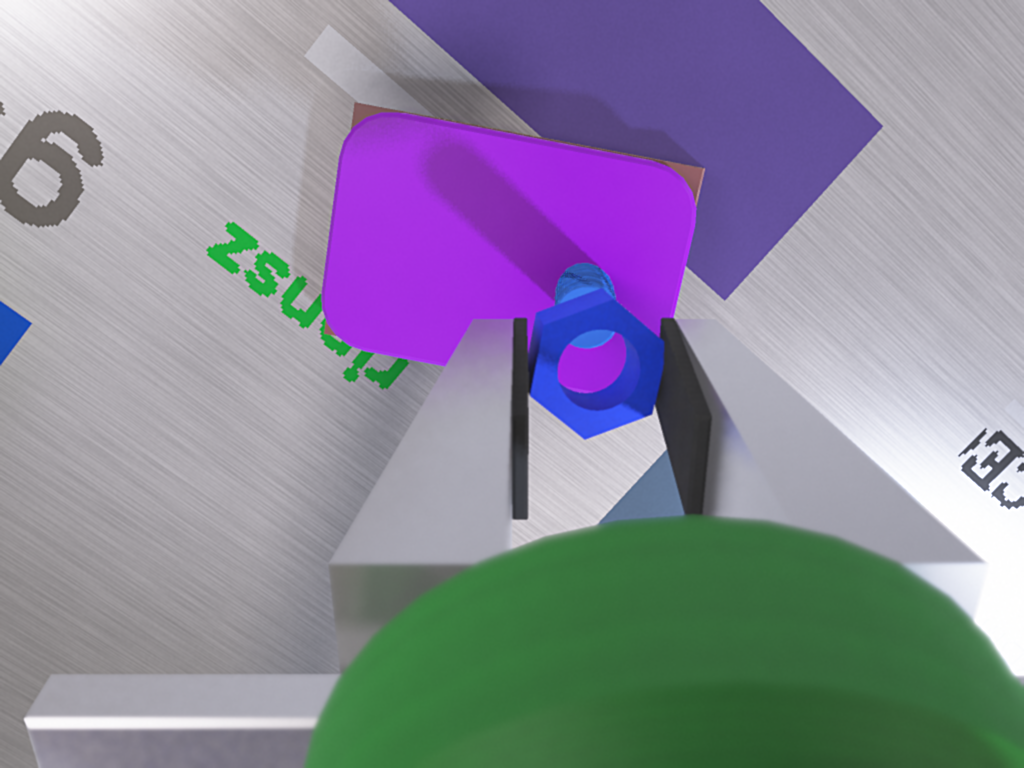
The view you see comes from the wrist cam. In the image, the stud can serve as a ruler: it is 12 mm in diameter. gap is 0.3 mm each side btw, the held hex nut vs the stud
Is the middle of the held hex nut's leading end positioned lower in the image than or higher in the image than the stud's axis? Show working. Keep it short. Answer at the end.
Leading end at (587, 355), stud at (586, 317)
Gap along the axis ≈ 18.1 mm
Pushed straight on, it lands at (585, 331)
Its miss has a component of 13.9 px down in the image
Scale that way ≈ 5.49 px/mm
Offset = 13.9 / 5.49 = 2.5 mm
Final answer: Lower

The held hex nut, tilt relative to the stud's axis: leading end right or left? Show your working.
Leading end at (587, 355)
10 mm back along its center line: (598, 370)
If it were straight, that would be at (588, 370)
The difference has a component of 10.2 px right
At about 6.65 px/mm, that's 10.2 / 6.65 = 1.5 mm
Its rear end leans asin(1.5 / 10) = 9° that way, so its leading end points left
Final answer: Left
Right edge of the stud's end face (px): (618, 317)
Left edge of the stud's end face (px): (554, 317)
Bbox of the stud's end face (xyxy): [554, 285, 618, 348]
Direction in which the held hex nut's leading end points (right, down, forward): [-0.11, -0.26, 0.96]
